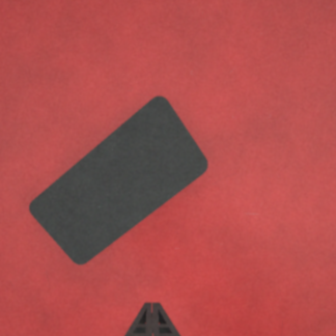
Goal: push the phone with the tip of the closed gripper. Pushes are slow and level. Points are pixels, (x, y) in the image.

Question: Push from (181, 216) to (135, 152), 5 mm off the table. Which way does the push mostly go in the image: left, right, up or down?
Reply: up

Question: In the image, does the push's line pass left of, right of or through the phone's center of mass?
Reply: Right of it

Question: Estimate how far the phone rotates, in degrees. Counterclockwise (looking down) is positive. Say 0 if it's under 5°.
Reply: 31
